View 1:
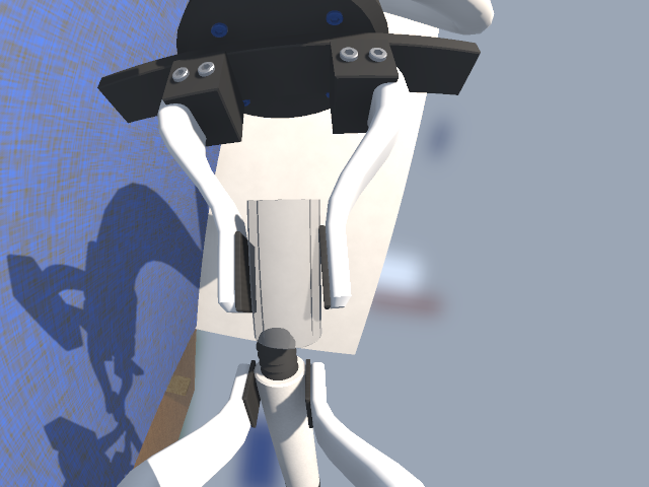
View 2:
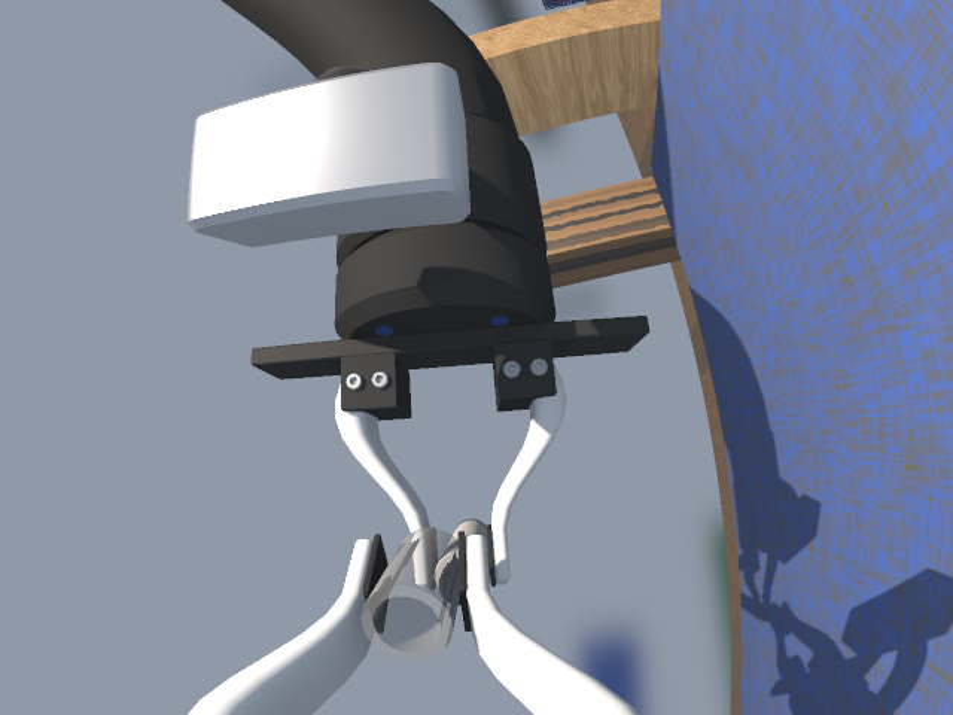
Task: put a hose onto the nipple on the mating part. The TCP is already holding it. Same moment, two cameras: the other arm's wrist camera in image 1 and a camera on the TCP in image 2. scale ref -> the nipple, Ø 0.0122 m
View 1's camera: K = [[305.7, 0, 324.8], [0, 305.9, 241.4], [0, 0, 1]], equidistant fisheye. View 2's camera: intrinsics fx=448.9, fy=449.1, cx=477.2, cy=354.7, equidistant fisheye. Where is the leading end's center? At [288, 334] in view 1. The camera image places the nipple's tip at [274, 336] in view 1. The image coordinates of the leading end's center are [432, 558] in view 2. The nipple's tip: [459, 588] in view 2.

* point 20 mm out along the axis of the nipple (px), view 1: [265, 276]
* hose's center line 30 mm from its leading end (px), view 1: [283, 214]
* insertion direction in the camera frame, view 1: [0.04, 0.95, 0.32]
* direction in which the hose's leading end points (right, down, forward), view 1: [0.01, 0.99, 0.13]
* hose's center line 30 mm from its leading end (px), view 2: [409, 616]
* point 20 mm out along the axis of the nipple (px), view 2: [454, 610]
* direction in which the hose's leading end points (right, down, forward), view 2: [0.05, 0.06, 1.00]
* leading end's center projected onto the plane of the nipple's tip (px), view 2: [435, 553]
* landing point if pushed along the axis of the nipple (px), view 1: [291, 358]

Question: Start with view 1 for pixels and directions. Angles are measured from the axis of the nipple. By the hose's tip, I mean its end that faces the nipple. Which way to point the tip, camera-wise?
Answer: Away from the camera.

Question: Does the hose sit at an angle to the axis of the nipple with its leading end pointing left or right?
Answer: left

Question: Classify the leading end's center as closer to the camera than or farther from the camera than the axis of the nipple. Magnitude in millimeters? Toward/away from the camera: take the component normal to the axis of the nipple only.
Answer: closer, 11.2 mm

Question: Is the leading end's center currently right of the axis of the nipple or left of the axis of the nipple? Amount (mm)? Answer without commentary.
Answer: right, 3.8 mm
